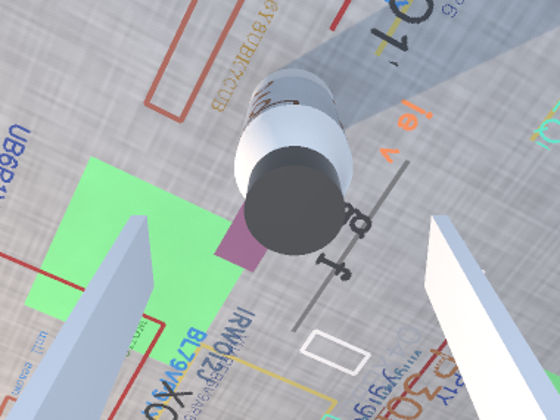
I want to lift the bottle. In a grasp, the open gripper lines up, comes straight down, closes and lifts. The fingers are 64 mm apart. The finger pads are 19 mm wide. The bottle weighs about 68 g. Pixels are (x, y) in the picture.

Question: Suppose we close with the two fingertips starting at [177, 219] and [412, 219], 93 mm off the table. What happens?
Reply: The fingers miss it, and close on air.
